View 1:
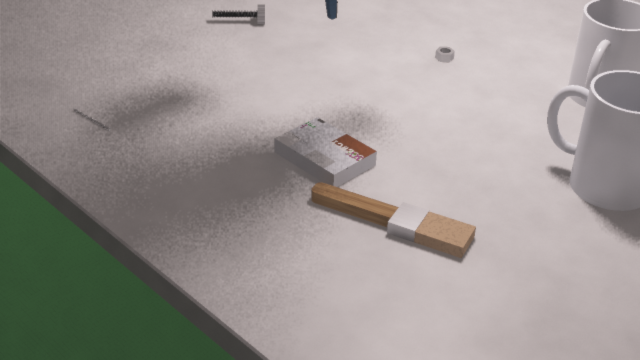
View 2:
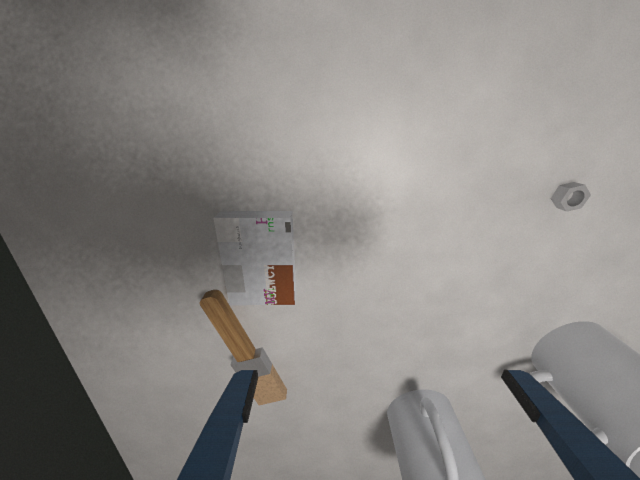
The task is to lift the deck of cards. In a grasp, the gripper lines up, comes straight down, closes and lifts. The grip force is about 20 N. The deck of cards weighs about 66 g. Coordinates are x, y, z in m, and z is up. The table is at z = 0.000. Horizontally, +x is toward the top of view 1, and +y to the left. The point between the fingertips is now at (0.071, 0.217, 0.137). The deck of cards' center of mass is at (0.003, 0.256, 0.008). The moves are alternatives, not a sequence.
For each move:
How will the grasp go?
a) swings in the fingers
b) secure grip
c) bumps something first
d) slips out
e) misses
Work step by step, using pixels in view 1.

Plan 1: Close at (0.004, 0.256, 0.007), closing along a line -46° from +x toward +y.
Open fingertips: (290, 170) and (358, 134)
Their height above the table: 0.007 m
Way in: clear.
The fingers overlap it by 0.010 m from their tips.
Width at the pads: 0.058 m
Once gripped, the pads press on it head-on.
Weight: about 66 g
Center of mass: (325, 151), 0.002 m horizontally from the middle of where it's gripped
The pads can hold that.
Answer: b

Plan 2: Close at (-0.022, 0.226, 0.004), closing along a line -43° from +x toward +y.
Open fingertips: (323, 191) and (387, 152)
Their height above the table: 0.004 m
Way in: a finger hits the paintbrush at (321, 184).
Answer: c
